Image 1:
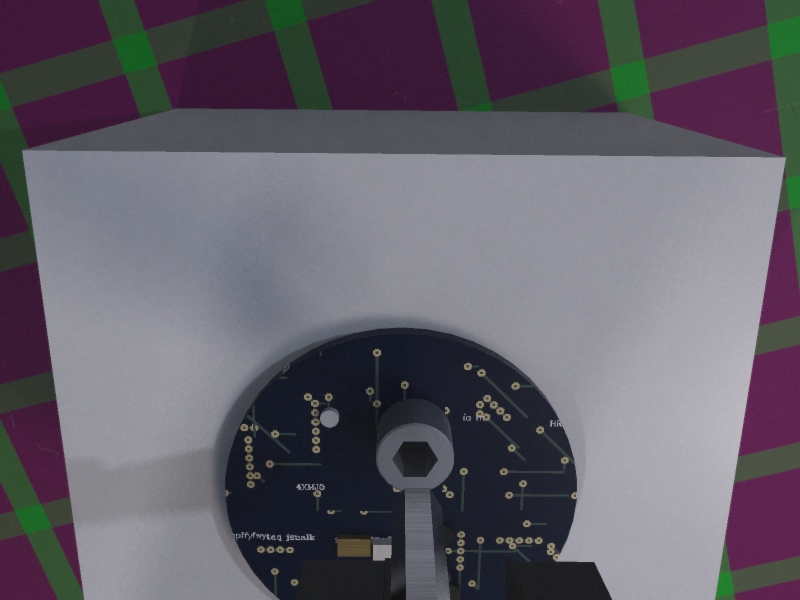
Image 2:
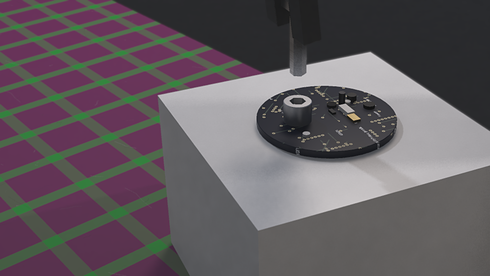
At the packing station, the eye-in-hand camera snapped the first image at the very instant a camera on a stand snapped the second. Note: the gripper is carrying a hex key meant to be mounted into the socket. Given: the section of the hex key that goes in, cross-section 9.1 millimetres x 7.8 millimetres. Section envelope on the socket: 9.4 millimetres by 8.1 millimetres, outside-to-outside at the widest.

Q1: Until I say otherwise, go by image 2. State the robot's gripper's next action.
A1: It's lined up and straight, so slide it straight in.
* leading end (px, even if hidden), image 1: [416, 505]
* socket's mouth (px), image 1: [415, 459]
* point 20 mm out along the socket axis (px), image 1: [417, 515]
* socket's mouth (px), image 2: [297, 101]
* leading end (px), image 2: [298, 73]
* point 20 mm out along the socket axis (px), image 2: [297, 67]
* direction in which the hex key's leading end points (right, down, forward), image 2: [0.03, 0.87, 0.49]
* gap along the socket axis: 17 mm
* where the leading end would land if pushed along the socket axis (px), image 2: [297, 101]
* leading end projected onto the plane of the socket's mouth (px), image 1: [415, 459]
